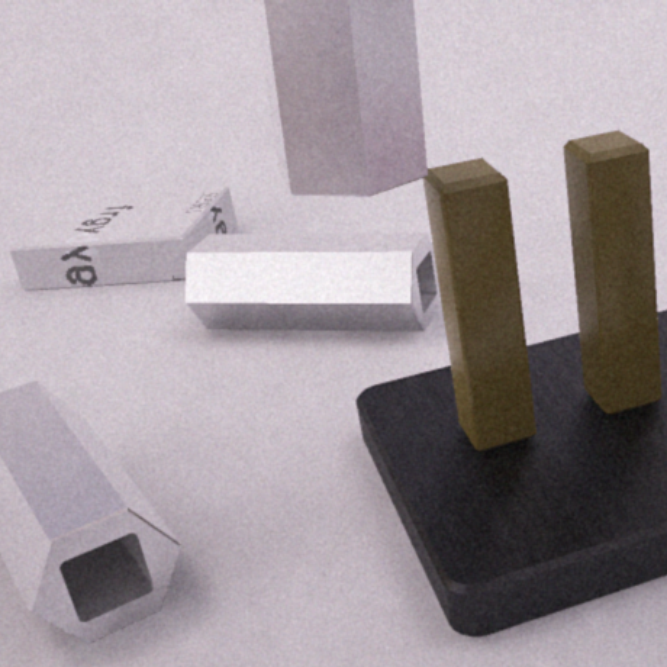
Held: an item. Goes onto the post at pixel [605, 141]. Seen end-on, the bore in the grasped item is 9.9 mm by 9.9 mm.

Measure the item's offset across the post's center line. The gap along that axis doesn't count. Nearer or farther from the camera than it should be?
nearer
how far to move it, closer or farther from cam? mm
farther, 11.4 mm
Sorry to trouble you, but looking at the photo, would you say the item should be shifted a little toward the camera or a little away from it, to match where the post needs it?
away
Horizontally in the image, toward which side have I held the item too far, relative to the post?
The left.
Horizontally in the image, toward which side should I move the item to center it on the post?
The right.
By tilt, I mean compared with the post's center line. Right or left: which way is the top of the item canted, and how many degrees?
Right, 4 degrees
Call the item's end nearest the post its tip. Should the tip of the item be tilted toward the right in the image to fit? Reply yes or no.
yes
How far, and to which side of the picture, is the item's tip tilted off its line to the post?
4° to the left
